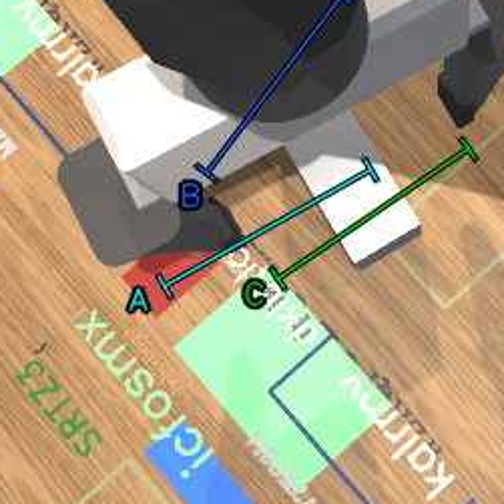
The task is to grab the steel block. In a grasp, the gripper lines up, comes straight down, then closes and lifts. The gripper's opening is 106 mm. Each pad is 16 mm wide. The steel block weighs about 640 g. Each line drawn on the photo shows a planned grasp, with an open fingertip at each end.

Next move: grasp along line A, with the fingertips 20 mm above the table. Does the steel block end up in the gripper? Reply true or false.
false
